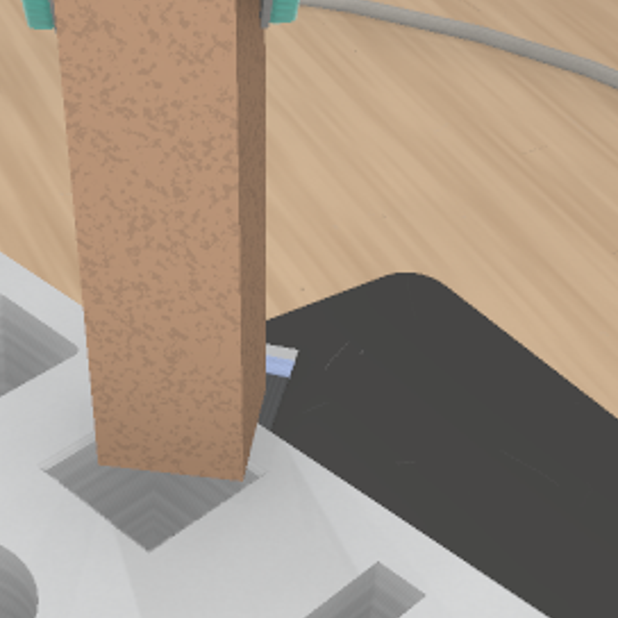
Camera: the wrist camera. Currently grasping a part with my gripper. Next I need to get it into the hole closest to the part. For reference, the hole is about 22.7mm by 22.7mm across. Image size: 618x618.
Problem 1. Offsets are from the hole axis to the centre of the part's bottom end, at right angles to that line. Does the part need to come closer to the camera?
Yes.

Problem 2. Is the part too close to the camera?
No.

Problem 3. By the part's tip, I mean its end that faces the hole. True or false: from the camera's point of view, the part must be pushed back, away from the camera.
False

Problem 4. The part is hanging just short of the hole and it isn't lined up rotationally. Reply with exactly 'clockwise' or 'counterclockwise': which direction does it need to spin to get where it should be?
clockwise

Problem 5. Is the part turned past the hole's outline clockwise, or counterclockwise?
counterclockwise

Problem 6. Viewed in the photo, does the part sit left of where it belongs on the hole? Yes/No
No

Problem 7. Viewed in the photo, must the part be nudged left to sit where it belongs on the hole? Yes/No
Yes

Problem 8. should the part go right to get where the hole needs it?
no

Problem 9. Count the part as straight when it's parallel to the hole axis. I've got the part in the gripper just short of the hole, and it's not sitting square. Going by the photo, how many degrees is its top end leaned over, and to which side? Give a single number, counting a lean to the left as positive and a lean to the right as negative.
3°

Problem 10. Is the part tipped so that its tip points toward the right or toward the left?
Its tip points toward the right.

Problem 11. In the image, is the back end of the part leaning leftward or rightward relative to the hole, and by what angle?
Leftward, 3°
